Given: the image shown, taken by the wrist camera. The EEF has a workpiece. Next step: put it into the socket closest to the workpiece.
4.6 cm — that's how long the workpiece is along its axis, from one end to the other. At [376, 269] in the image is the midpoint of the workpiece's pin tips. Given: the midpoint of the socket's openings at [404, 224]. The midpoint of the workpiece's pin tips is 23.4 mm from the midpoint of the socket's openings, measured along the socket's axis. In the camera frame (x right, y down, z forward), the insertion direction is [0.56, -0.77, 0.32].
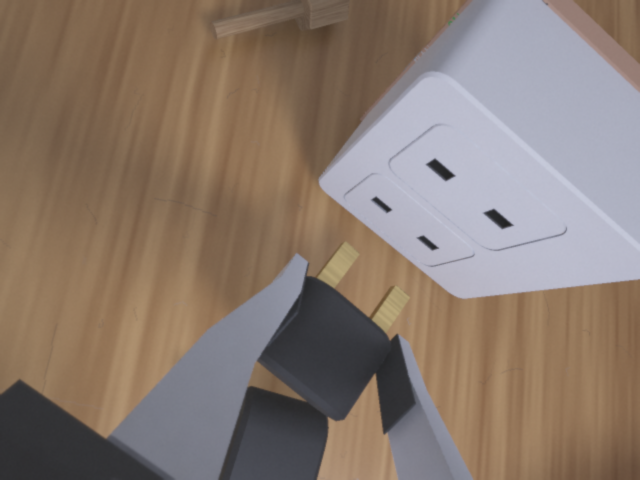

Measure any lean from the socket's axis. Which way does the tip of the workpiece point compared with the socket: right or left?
Right

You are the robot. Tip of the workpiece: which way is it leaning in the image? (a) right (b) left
a

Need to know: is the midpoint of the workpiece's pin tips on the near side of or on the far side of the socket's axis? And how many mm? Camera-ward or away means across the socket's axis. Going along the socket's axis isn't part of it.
8.6 mm to the near side

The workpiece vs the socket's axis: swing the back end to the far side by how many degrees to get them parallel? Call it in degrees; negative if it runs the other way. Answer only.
1

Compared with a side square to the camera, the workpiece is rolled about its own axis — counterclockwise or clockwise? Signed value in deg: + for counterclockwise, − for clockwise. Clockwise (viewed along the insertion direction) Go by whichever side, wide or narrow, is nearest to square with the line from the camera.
-15

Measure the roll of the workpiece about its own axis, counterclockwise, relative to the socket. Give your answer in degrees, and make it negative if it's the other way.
0

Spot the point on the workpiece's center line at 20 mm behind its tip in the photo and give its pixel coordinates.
[341, 318]

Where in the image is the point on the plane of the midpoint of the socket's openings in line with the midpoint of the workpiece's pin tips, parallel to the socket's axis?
[411, 215]

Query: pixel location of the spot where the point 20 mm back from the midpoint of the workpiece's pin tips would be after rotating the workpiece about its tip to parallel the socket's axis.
[343, 319]
